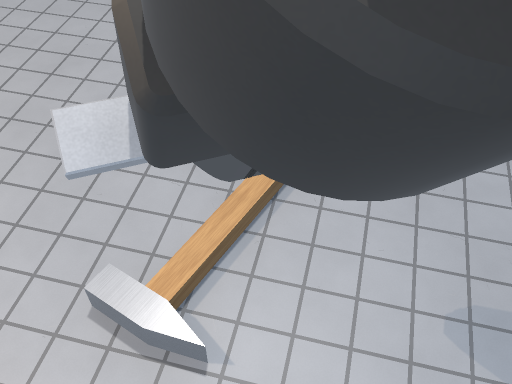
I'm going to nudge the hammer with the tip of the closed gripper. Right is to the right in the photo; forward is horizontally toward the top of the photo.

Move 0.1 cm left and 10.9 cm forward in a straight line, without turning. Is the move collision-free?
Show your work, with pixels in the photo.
Path of the gripper's tip: [243, 164] to [245, 27]
Height above the table: 12.7 cm to 12.7 cm
Nothing is in the way.
Answer: Yes
